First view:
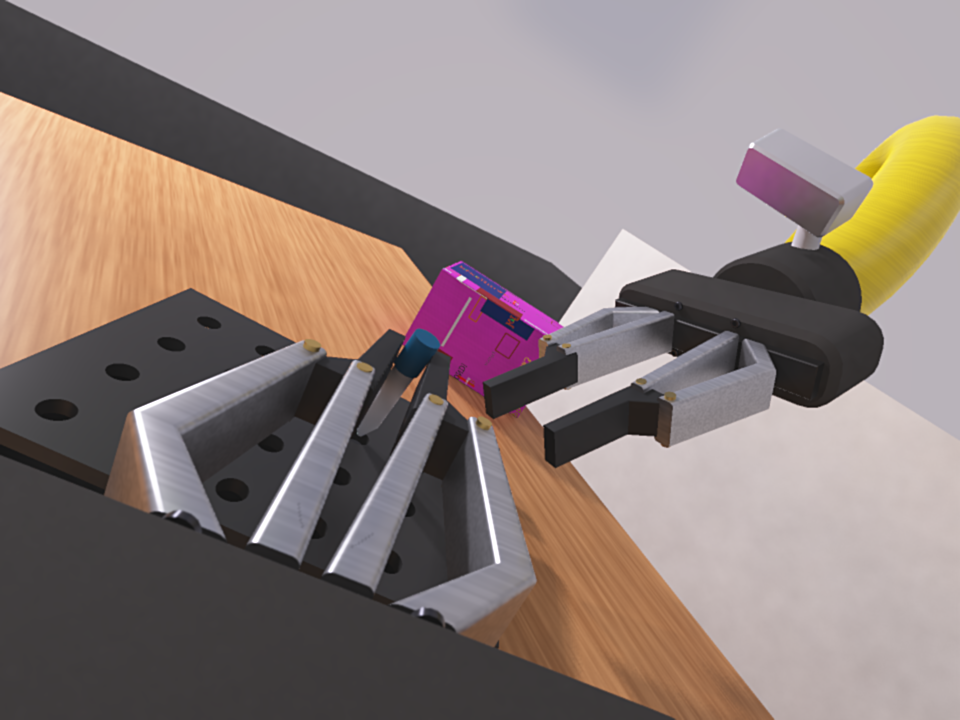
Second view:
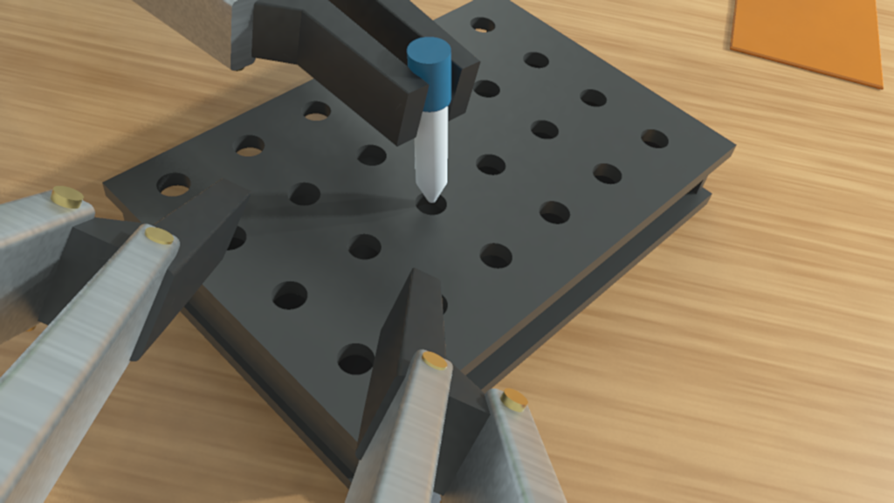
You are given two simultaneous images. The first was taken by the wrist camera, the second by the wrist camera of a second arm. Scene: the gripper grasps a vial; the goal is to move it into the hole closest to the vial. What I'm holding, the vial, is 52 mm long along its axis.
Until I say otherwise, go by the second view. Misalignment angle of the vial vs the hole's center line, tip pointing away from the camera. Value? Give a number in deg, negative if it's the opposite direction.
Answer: 1

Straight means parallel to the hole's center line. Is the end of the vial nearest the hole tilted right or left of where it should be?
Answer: right

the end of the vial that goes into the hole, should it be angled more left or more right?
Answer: left
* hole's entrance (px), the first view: (358, 436)
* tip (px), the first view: (359, 434)
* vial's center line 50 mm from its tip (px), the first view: (425, 342)
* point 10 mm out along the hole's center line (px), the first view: (369, 418)
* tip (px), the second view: (431, 199)
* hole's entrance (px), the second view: (431, 203)
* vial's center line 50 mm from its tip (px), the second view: (429, 56)
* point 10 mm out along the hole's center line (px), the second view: (434, 178)
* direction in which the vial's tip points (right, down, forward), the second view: [0.00, 0.65, 0.76]
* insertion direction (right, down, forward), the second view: [-0.11, 0.65, 0.76]
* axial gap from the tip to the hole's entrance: 1.4 mm
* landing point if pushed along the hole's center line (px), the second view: (431, 203)
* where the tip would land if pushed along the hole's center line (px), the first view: (358, 436)

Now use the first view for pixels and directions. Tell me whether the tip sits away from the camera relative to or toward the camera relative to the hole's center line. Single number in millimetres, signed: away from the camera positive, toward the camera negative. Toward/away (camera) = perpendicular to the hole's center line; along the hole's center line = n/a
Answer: 0.0

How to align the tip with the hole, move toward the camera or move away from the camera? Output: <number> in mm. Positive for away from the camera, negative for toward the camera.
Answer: 0.0
